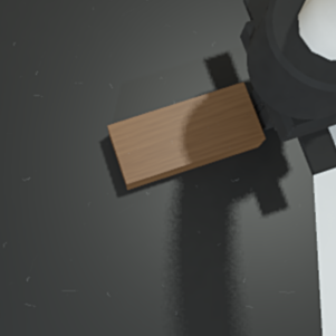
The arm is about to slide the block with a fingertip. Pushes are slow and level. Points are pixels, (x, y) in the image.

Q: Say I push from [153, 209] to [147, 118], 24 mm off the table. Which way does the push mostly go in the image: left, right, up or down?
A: up

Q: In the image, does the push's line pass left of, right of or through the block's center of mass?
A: Left of it

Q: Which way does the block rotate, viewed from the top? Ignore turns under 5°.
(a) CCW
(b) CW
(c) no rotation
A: b
